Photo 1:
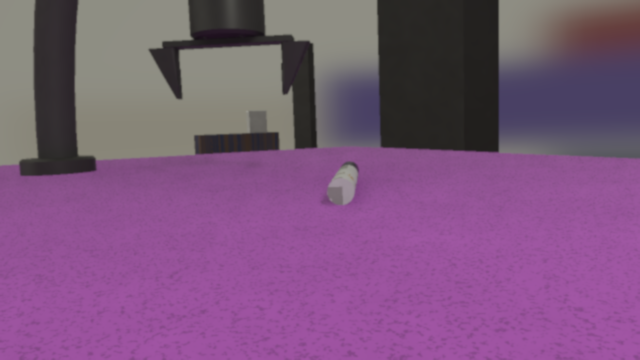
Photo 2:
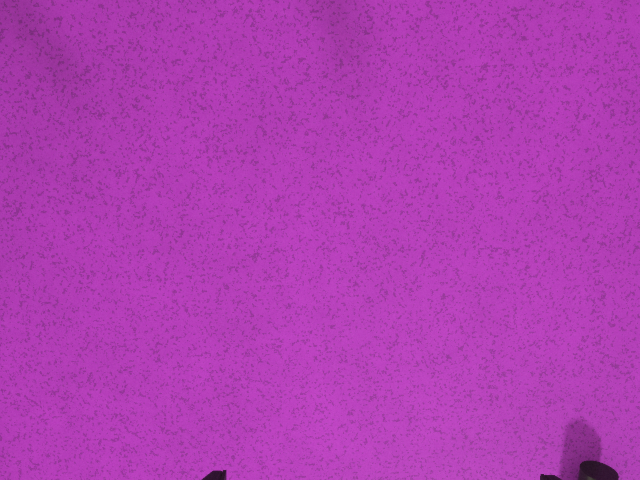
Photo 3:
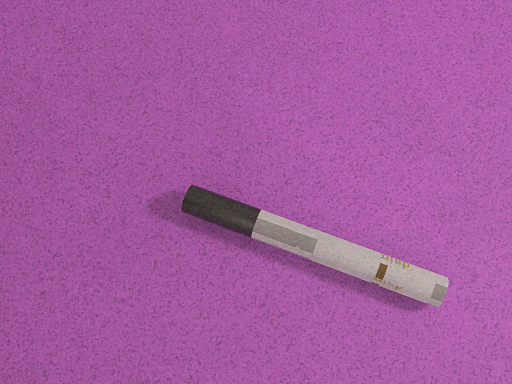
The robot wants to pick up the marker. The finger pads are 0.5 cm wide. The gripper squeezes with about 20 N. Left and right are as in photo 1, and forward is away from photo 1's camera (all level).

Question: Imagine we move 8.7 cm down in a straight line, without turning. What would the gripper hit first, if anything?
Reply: The table
